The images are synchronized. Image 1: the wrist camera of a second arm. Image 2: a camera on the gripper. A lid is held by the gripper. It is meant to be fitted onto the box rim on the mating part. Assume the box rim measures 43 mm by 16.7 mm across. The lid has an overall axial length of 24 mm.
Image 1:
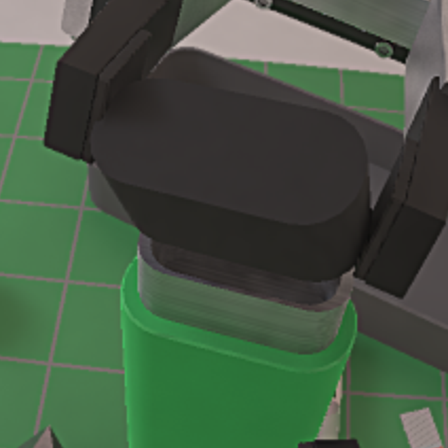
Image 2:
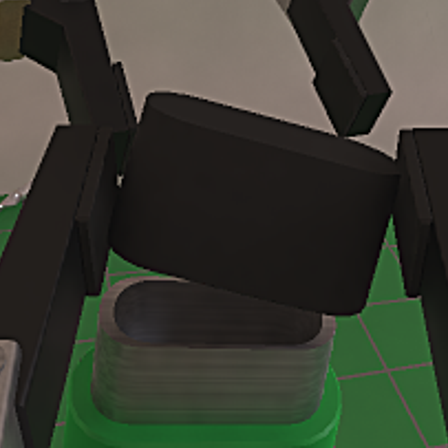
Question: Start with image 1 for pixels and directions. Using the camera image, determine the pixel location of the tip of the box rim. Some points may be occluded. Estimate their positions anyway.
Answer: (246, 257)
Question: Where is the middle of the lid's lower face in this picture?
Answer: (247, 211)
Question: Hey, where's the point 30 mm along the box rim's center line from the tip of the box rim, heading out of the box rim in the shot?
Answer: (260, 153)
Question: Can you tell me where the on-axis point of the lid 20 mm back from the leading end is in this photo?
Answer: (228, 159)
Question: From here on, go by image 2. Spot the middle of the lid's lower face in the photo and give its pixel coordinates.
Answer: (236, 266)
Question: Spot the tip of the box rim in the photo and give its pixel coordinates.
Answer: (220, 311)
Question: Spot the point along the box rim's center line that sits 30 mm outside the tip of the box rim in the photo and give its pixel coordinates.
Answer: (242, 167)
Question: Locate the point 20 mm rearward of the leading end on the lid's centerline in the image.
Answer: (268, 155)
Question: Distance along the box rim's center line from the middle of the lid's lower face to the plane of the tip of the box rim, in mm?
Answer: 11.4 mm
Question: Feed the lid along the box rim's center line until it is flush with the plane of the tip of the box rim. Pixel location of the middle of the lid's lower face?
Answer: (227, 320)
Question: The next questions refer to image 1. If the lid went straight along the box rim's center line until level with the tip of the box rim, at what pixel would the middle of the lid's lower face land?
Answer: (242, 248)
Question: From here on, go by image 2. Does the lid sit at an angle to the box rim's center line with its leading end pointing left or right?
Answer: left
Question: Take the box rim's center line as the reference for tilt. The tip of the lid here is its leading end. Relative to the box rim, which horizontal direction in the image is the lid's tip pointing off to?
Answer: Left
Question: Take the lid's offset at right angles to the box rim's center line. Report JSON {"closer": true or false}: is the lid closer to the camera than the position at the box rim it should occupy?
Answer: {"closer": true}
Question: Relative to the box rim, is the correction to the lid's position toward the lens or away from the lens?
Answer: Away from the lens
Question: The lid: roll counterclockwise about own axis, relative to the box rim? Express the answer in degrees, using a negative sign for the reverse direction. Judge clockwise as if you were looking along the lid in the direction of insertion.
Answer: -6
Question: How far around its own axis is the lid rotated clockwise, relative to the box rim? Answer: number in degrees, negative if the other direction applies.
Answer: 6
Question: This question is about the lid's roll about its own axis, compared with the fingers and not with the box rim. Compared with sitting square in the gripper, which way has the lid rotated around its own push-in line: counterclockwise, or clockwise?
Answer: It has rotated counterclockwise, by 4 degrees.
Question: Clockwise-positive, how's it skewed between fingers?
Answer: -4°
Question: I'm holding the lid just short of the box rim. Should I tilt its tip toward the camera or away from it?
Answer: Away from the camera.
